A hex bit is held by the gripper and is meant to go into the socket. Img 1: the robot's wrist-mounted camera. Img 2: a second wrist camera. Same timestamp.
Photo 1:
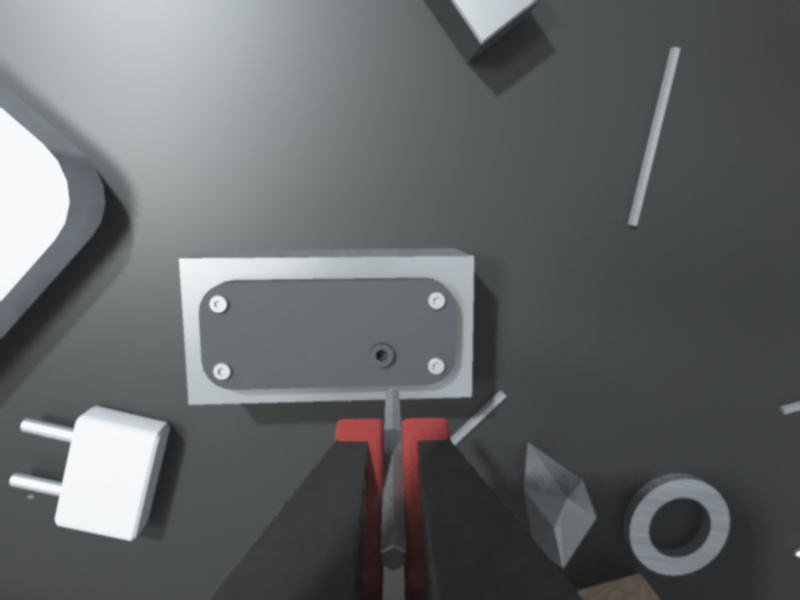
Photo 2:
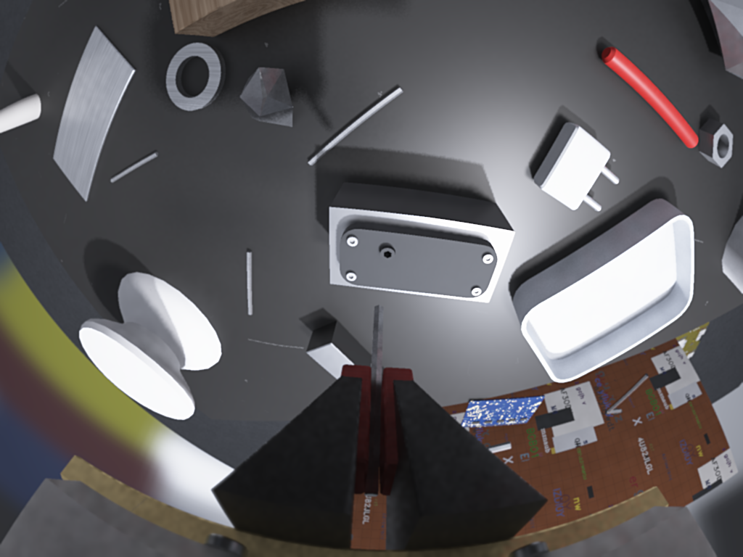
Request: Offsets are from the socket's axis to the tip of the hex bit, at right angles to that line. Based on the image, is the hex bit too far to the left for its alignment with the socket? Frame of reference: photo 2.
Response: Yes
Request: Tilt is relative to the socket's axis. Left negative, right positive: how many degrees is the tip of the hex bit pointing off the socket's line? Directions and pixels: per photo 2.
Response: -3°
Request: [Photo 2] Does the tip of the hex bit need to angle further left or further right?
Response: Further right
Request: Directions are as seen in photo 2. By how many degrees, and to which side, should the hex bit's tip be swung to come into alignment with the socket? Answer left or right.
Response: 3 degrees, right
